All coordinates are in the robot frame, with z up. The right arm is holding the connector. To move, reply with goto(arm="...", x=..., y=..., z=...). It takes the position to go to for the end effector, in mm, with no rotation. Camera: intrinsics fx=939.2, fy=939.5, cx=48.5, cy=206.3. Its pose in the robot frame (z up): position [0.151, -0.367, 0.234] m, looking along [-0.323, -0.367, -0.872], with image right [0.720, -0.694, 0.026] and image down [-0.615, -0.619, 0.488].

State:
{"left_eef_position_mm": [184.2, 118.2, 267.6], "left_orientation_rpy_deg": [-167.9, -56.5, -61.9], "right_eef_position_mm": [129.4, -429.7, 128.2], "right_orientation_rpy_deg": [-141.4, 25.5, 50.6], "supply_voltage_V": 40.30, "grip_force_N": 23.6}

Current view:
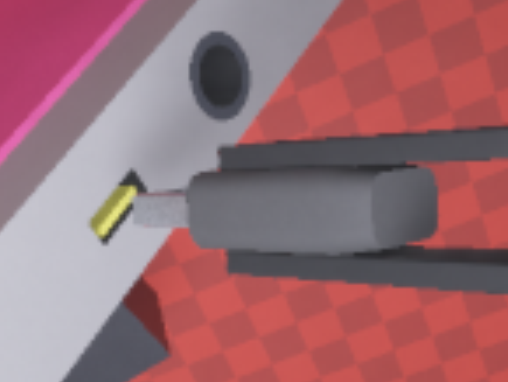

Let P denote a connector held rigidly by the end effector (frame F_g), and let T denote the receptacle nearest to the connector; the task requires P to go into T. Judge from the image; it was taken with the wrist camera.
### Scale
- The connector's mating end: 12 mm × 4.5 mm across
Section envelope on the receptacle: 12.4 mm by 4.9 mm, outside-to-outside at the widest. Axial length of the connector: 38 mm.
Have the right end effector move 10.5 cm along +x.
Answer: goto(arm="right", x=234.4, y=-429.7, z=128.2)
